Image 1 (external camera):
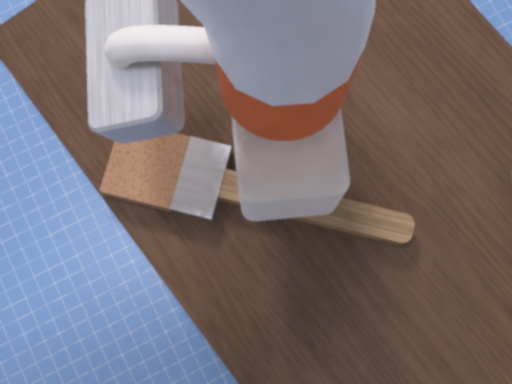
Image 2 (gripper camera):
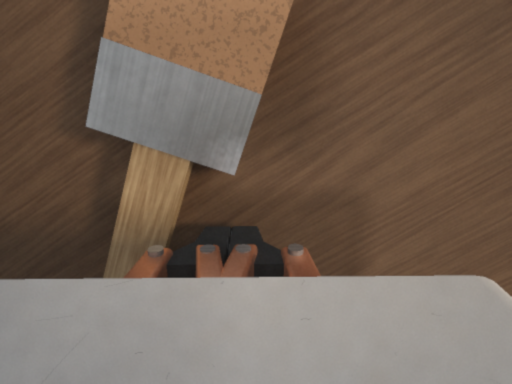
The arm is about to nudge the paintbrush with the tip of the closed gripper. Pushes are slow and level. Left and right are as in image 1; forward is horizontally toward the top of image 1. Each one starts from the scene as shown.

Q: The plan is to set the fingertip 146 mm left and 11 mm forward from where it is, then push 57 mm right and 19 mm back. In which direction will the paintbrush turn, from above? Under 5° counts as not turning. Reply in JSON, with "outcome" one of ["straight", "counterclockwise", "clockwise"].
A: {"outcome": "straight"}

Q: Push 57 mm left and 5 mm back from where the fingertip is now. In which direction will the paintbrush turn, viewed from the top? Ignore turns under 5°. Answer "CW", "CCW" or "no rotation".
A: CCW

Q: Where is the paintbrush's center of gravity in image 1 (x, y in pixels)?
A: (227, 186)

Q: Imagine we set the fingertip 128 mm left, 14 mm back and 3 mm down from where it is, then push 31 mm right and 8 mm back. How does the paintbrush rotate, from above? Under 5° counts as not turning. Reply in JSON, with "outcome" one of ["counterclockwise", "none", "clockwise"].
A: {"outcome": "none"}

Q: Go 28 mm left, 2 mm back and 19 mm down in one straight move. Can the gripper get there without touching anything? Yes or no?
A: No

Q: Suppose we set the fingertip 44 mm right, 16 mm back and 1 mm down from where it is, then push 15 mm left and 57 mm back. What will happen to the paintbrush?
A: It slides, and turns clockwise by about 25° (seen from above).

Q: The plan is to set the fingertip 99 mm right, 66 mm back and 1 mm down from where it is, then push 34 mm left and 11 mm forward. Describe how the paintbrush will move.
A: It slides along with almost no turn.

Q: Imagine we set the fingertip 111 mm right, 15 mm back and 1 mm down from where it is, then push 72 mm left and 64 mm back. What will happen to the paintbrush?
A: It slides, and turns clockwise by about 25° (seen from above).

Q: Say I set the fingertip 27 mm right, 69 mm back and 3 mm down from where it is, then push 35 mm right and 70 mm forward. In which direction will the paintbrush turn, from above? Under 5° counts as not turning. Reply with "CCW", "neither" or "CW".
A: CCW

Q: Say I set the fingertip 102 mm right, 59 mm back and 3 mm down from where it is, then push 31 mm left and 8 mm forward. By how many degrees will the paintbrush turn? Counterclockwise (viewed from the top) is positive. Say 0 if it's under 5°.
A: 0

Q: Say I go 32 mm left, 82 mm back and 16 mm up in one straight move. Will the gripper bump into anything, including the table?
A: Yes.
